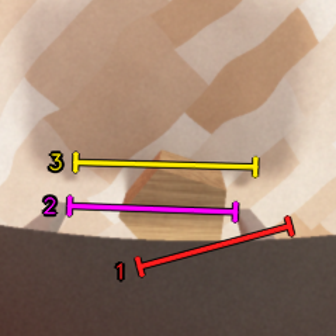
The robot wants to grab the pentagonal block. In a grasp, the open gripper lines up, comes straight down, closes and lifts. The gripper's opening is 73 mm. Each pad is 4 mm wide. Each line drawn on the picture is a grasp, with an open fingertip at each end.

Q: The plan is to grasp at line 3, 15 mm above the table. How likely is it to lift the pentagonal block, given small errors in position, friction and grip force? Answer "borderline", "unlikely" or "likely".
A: unlikely
